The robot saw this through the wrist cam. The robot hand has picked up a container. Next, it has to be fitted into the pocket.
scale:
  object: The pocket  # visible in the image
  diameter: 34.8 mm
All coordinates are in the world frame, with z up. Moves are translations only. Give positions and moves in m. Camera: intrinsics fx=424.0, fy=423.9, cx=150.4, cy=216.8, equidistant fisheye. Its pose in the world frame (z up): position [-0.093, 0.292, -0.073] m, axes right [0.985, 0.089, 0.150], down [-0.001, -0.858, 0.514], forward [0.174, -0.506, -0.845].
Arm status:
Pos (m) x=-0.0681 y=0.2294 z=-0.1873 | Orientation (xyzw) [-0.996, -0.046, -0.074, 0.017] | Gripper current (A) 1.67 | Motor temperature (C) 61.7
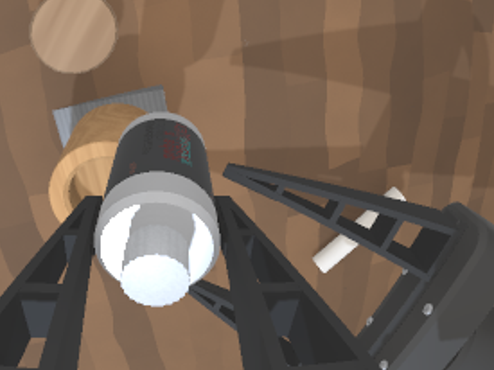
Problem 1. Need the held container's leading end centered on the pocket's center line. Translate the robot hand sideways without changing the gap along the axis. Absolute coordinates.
x=-0.0872 y=0.2058 z=-0.1916
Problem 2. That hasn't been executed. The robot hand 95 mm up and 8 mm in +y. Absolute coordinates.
x=-0.0681 y=0.2374 z=-0.0923
